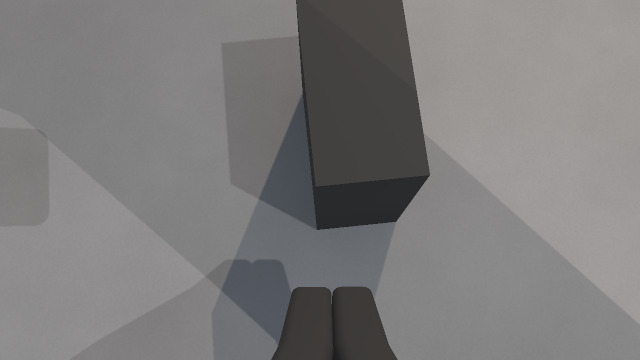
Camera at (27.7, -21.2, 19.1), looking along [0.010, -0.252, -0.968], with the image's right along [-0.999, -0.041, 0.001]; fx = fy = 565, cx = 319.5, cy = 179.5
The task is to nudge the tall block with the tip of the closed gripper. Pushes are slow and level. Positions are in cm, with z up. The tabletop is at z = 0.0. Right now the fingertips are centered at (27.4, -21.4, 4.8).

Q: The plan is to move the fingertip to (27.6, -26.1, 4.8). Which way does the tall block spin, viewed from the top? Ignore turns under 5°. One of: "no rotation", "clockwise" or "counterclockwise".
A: clockwise
